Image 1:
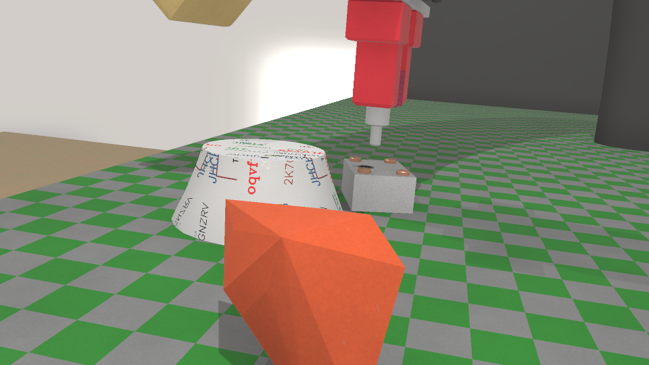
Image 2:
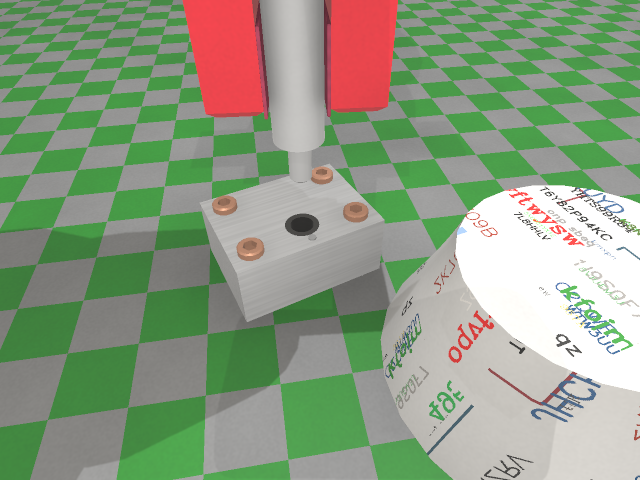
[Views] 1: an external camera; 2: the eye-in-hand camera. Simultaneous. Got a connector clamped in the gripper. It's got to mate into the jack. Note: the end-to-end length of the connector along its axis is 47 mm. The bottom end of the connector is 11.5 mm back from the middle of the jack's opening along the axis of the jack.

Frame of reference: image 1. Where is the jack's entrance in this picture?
[365, 166]
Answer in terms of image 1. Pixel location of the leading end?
[374, 145]
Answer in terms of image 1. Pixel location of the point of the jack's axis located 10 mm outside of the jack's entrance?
[367, 147]
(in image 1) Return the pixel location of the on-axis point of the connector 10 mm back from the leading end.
[376, 125]
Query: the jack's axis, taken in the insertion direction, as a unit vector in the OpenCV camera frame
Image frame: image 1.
[-0.07, 0.97, 0.22]
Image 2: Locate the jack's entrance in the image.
[302, 224]
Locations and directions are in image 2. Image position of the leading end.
[300, 178]
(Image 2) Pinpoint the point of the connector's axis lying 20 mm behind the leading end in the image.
[296, 101]
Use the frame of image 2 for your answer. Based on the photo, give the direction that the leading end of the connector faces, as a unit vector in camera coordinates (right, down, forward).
[0.01, 0.74, 0.68]
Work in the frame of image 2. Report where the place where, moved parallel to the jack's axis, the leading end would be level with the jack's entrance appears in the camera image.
[302, 214]
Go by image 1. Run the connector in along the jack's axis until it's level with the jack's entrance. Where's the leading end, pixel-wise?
[372, 168]
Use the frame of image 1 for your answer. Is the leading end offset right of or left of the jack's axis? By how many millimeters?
4 mm right
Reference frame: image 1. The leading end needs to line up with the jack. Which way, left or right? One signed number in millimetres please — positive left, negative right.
+4
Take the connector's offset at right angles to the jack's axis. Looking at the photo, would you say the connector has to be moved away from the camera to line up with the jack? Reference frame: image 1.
Yes
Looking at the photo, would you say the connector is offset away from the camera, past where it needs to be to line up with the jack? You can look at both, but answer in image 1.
No
